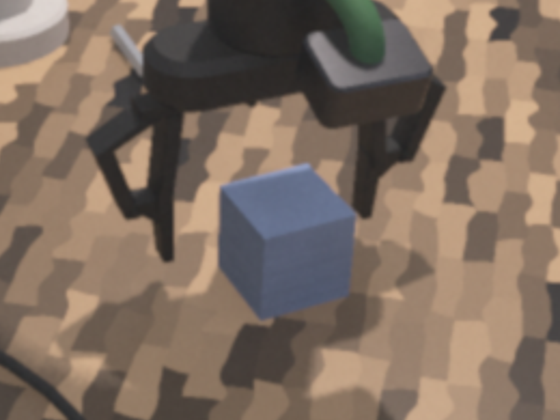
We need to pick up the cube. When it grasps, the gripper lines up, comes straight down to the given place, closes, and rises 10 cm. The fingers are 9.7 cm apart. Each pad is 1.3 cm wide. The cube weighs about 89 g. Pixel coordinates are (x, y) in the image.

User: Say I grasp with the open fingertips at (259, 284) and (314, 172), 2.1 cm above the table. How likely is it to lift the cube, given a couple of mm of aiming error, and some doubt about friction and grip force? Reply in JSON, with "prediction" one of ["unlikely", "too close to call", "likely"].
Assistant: {"prediction": "too close to call"}
